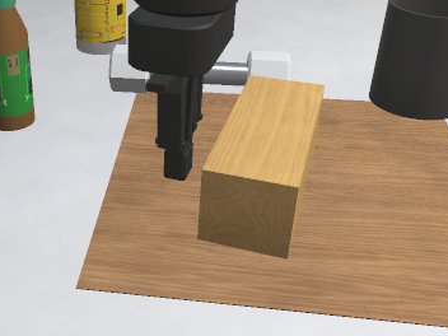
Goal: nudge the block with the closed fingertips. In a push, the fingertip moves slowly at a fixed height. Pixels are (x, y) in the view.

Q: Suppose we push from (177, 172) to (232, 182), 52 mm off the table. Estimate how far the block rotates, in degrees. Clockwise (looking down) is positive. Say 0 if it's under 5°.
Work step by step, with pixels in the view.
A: In the view, it goes mostly right.
The center of mass is at (266, 155). Projected to the push's height, it's at (269, 130).
The push's line passes below the center of mass.
Pushing right, below the center of mass, turns it counterclockwise.
Answer: -13
